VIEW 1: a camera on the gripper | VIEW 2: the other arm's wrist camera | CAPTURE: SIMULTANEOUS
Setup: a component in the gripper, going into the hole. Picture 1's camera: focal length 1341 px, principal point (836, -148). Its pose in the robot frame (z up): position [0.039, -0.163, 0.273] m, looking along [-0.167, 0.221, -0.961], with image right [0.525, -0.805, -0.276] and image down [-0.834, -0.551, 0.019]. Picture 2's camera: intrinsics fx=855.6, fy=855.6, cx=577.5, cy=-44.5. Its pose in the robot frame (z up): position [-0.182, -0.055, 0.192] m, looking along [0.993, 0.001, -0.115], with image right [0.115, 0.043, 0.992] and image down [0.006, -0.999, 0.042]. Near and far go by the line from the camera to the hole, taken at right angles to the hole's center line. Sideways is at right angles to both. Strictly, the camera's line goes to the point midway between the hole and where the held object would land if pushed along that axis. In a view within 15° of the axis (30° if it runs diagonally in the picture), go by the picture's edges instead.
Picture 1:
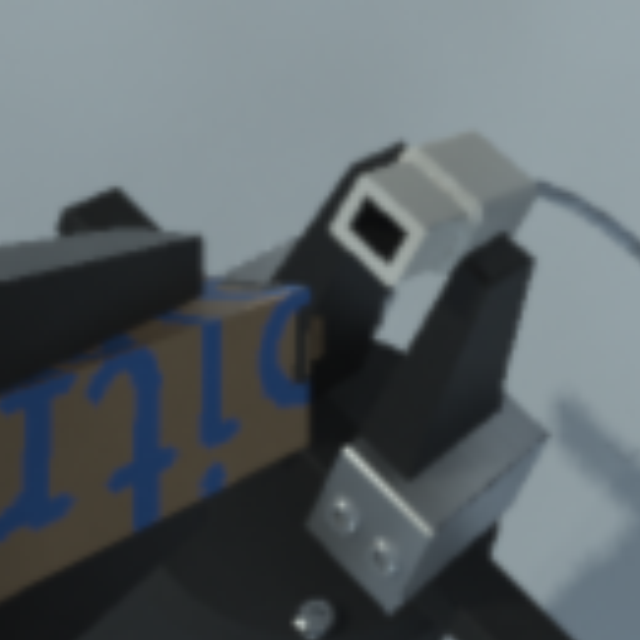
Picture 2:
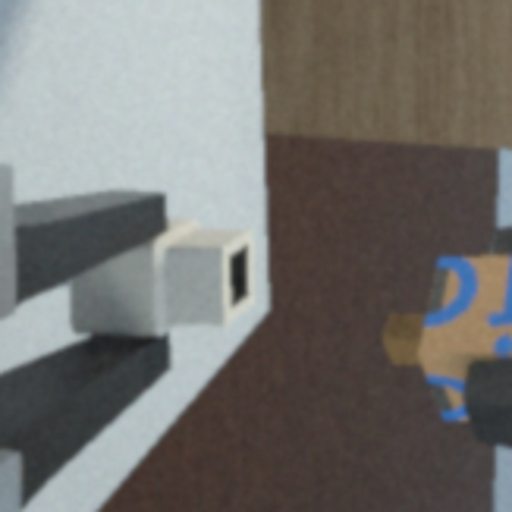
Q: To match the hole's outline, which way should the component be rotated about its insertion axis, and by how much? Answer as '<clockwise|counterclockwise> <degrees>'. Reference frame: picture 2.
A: clockwise 35
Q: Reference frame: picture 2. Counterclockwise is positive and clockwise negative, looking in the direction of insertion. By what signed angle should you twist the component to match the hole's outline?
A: -35°
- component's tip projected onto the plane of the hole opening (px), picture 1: (432, 273)
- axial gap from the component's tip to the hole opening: 23.1 mm
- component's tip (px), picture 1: (299, 333)
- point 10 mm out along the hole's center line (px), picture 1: (321, 250)
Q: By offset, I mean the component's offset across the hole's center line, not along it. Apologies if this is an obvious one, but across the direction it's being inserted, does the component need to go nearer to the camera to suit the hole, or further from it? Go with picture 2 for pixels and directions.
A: nearer
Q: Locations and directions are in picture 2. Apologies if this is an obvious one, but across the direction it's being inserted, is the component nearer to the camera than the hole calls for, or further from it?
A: further
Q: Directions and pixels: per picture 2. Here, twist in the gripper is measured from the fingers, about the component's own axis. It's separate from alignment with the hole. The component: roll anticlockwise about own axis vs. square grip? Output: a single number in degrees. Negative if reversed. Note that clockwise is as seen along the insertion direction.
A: 0
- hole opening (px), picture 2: (239, 276)
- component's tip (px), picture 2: (390, 339)
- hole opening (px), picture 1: (377, 230)
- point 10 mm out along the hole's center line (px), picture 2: (302, 277)
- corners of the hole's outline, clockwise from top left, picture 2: (230, 257), (246, 246), (248, 294), (231, 307)
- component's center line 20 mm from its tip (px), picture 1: (140, 396)
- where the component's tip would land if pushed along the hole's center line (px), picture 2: (243, 336)
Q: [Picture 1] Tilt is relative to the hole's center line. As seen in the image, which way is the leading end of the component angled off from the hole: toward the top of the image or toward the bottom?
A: bottom
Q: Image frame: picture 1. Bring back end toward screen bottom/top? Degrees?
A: Toward screen bottom, 2°
